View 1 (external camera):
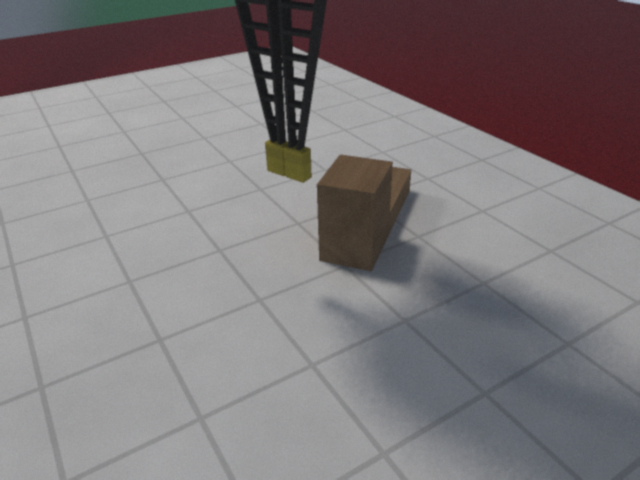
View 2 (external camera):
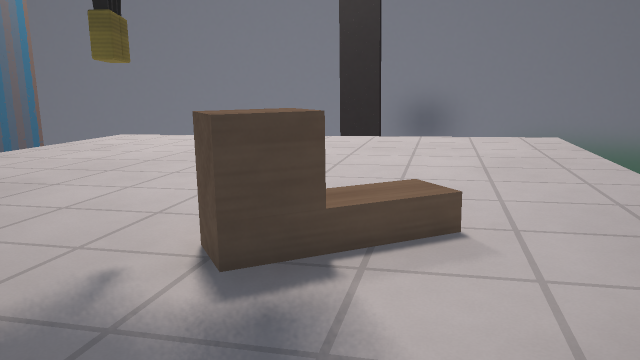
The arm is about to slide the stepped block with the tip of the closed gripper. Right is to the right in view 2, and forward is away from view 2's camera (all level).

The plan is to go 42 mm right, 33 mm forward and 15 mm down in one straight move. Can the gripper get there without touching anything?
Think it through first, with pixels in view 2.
Path of the gripper's tip: [112, 61] to [251, 101]
Height above the table: 67 mm to 52 mm
Nothing is in the way.
Answer: Yes.
